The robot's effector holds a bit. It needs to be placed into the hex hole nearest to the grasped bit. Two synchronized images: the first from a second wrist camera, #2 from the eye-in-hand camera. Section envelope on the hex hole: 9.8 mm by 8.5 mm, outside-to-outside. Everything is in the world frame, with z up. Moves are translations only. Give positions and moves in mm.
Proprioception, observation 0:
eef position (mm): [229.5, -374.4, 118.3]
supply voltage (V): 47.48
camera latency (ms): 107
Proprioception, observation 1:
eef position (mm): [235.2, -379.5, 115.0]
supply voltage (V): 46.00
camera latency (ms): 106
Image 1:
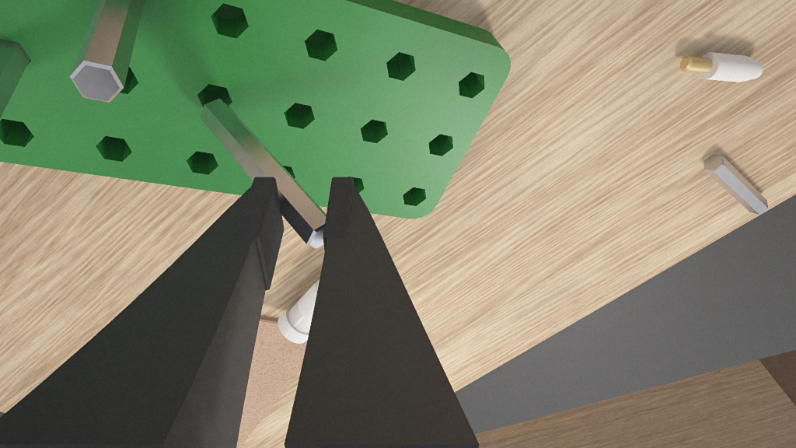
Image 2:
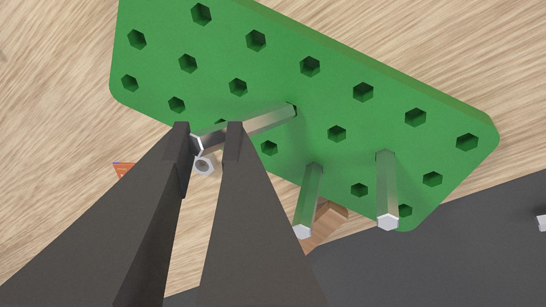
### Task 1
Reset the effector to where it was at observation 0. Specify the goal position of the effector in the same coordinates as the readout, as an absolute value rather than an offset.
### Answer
[229.5, -374.4, 118.3]
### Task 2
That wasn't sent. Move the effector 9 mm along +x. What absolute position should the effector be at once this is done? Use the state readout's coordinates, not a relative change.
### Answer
[244.2, -379.5, 115.0]
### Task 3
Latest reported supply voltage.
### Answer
46.00 V
